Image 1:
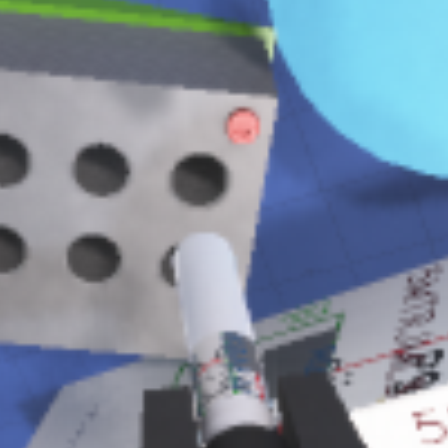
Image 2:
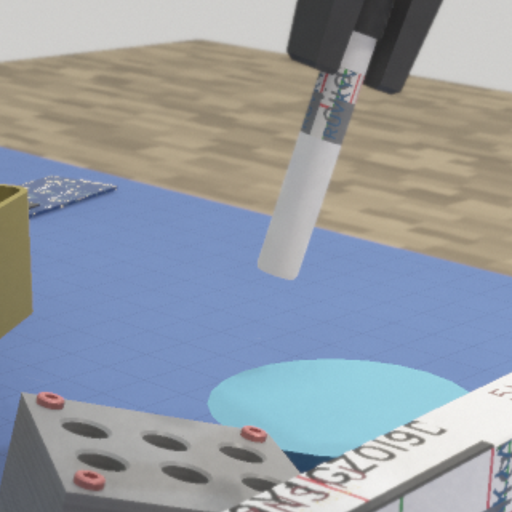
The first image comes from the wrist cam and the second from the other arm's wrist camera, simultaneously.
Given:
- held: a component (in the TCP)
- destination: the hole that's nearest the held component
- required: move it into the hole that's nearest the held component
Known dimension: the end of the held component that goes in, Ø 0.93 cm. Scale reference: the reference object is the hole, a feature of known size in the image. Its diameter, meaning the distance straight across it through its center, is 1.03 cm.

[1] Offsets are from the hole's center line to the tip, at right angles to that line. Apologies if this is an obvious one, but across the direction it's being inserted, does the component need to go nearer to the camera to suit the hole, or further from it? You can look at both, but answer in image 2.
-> nearer
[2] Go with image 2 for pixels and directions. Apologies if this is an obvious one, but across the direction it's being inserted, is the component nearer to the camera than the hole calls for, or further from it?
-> further
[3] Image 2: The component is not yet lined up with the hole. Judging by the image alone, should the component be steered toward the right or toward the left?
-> Toward the right
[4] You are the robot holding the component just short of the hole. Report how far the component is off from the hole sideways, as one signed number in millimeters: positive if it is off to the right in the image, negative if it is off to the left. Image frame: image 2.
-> -3.5 mm
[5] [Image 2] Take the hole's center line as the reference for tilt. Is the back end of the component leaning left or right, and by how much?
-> Right, 3°
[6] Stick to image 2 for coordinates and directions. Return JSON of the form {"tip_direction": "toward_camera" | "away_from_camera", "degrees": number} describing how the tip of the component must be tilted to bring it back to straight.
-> {"tip_direction": "away_from_camera", "degrees": 3}
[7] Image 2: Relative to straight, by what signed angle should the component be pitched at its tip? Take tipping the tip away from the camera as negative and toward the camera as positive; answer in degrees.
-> -3°
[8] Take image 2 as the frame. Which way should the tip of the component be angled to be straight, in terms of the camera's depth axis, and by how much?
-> Away from the camera, 3°
